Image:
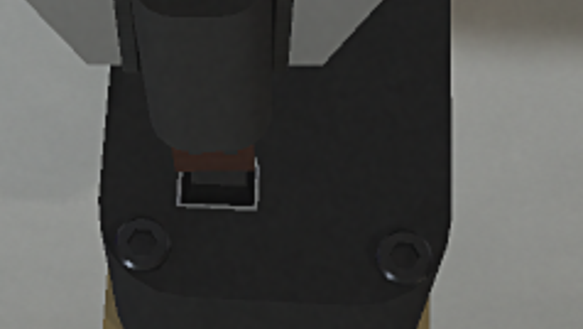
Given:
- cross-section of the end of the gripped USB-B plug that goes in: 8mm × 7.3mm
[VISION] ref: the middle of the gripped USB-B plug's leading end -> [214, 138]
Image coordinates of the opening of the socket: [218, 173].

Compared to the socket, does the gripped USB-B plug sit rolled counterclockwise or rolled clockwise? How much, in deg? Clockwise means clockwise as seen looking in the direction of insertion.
counterclockwise, 3 degrees
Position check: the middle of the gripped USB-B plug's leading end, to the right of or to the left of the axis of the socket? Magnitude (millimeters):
left, 0.4 mm
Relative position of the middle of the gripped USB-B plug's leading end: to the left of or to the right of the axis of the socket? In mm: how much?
left, 0.4 mm
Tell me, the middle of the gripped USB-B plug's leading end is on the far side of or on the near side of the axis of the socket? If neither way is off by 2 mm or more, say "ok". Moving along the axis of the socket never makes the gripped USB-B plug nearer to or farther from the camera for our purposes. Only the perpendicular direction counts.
near side
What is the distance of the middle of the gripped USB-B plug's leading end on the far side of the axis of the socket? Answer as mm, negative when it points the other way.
-4.8
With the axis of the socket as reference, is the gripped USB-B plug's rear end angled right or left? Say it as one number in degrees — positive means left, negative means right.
2
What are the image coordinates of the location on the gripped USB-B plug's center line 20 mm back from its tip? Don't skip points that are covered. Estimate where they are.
[208, 56]
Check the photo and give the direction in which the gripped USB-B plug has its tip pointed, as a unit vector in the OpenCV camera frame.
[0.03, 0.44, 0.90]
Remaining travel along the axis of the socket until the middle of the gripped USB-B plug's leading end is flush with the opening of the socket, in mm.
22.7 mm
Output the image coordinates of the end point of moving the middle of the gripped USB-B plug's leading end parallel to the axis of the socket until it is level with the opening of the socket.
[215, 212]
